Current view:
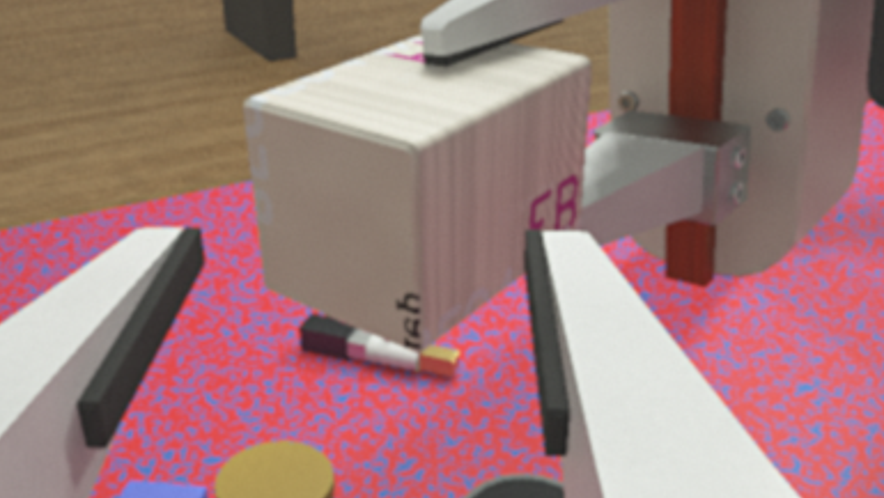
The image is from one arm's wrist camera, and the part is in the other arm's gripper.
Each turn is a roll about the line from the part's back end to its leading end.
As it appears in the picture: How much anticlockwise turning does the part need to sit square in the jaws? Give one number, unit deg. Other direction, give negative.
+5
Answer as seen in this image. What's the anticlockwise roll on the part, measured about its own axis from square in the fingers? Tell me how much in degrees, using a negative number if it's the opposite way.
-5
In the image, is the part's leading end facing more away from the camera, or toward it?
Toward
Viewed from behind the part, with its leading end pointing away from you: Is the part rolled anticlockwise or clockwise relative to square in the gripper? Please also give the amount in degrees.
Anticlockwise, 5°
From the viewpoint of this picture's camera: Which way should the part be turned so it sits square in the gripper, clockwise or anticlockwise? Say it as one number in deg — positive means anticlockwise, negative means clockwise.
+5
